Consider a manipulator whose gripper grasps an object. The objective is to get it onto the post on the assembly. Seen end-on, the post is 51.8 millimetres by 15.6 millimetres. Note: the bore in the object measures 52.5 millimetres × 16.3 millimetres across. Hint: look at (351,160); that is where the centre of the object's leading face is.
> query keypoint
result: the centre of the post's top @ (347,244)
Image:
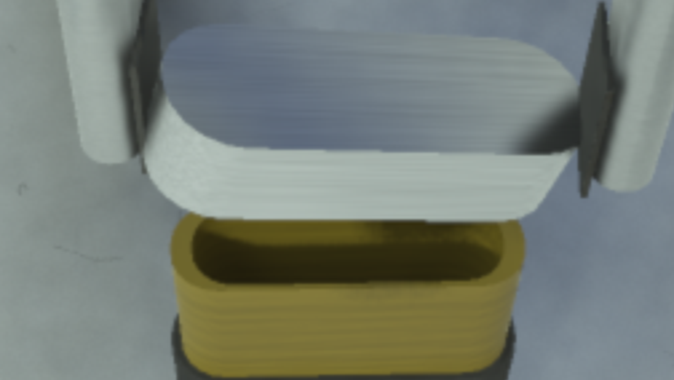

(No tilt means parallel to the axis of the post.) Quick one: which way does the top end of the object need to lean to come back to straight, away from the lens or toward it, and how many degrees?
Toward the lens, 3°
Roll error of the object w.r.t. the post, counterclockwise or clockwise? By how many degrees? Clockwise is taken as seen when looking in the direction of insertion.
10 deg counterclockwise
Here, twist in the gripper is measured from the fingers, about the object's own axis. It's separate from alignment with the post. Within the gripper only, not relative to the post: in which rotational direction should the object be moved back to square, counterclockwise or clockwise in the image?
Clockwise
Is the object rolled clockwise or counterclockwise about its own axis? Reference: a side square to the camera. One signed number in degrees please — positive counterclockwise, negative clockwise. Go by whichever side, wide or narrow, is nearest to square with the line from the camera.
+31
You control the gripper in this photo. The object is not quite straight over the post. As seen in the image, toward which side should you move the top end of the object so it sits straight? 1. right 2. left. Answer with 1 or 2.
2
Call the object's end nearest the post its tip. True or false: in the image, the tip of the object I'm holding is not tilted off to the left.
False
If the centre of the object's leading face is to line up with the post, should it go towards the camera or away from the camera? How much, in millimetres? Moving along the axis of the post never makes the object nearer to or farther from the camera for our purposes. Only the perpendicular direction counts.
3 mm away
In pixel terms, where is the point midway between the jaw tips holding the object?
(366,141)
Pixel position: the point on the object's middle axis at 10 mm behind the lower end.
(374,110)
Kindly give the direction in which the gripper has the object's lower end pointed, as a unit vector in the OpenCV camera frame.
[-0.26, 0.52, 0.81]
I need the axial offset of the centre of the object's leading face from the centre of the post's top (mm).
23
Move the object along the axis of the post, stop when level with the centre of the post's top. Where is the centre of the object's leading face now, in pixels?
(346,259)
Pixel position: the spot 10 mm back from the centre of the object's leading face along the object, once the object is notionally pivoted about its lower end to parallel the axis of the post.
(353,110)
